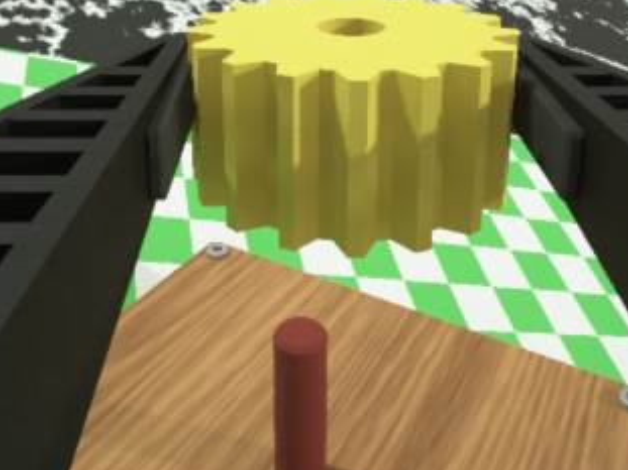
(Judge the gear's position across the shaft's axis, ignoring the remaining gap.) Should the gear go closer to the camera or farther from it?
Farther

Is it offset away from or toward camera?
Toward

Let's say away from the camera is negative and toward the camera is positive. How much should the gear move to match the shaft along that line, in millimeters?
-9.4 mm

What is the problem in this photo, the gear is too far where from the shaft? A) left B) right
B

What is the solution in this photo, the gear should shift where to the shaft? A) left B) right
A

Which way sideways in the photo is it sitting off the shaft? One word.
right
